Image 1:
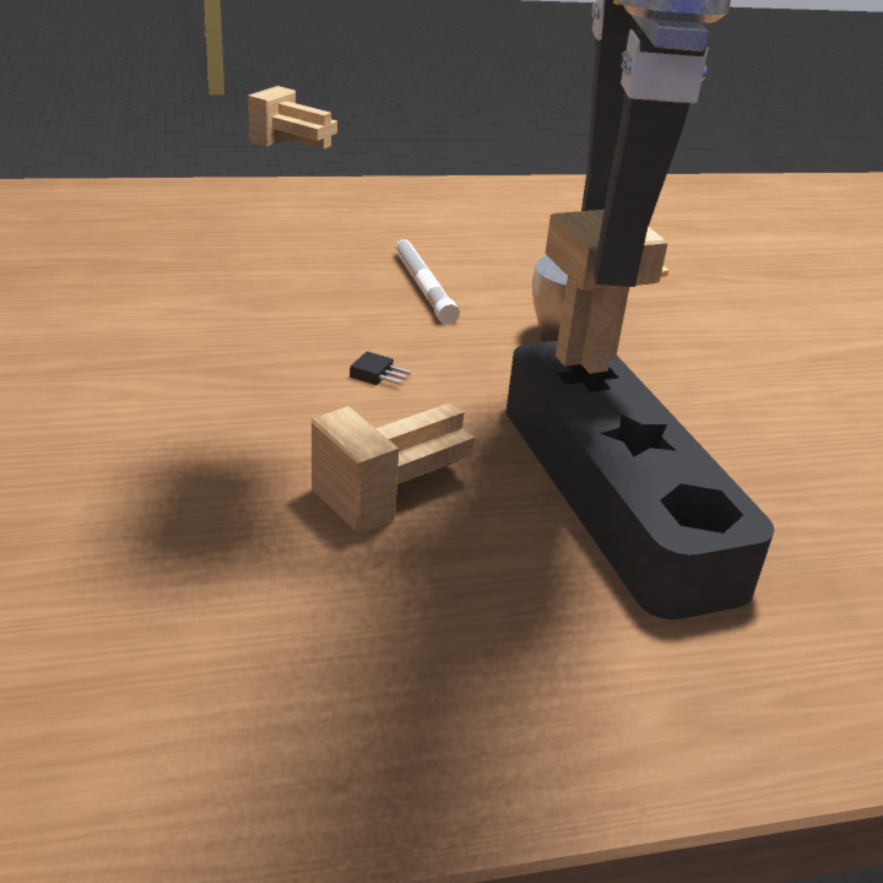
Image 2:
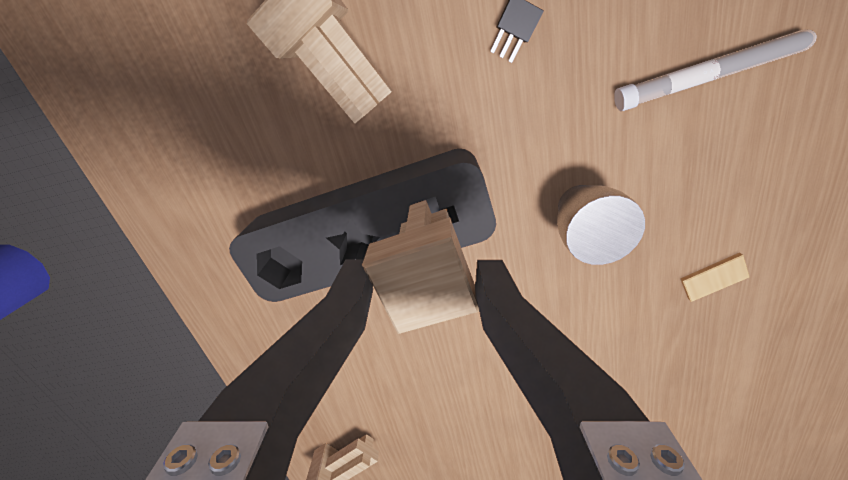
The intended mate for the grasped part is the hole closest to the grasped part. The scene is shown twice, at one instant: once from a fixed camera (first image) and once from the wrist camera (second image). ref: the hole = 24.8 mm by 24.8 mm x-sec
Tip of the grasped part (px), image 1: x=585, y=357
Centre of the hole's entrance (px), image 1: x=588, y=375
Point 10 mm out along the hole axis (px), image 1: x=591, y=354
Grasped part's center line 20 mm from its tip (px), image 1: x=593, y=314
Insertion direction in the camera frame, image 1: [-0.07, 0.83, 0.56]
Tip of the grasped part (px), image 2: x=426, y=223
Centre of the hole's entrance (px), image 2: x=434, y=220
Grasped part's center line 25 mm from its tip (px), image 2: x=425, y=247
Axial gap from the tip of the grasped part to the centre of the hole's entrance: 11 mm
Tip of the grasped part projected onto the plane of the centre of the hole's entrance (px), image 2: x=426, y=215
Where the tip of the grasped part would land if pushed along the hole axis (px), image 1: x=581, y=379
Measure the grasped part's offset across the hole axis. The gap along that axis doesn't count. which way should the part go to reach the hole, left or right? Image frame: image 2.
right
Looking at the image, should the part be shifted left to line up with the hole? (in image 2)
No
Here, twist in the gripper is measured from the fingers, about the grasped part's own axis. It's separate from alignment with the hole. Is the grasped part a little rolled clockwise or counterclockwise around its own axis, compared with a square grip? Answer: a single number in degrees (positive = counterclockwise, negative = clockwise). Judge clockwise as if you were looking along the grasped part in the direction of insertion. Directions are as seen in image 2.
21
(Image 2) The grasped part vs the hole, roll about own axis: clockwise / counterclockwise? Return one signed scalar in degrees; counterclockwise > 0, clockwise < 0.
2
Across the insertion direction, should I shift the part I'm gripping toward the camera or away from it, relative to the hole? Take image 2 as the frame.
I should shift it away from the camera.
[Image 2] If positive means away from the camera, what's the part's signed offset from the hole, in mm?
-3 mm
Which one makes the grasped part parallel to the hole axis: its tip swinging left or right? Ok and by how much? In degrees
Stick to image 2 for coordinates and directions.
1° left
